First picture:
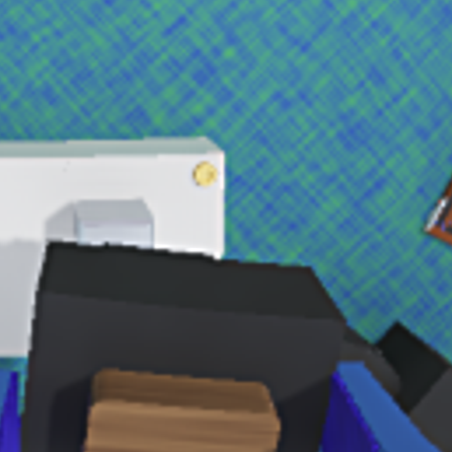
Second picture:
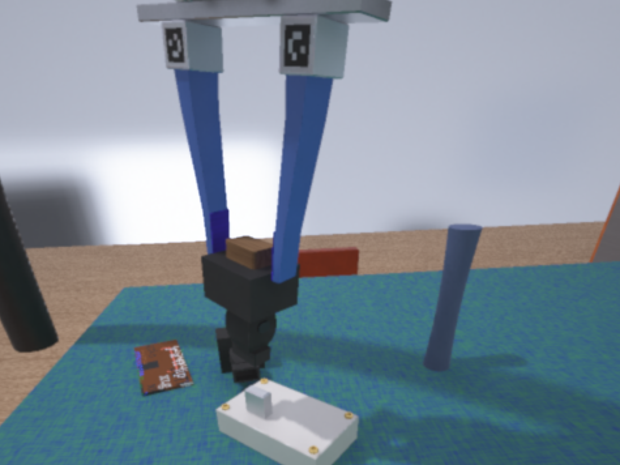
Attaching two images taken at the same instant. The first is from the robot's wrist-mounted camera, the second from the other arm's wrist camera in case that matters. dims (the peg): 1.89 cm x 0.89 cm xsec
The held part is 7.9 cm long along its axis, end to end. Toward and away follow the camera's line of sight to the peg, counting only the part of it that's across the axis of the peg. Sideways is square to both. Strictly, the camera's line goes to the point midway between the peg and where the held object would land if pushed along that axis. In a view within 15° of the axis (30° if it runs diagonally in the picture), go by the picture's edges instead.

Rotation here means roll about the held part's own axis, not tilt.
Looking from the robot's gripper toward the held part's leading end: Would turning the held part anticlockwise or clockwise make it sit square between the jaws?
Anticlockwise
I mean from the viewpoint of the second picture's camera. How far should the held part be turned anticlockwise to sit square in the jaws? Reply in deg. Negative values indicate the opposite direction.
7.2
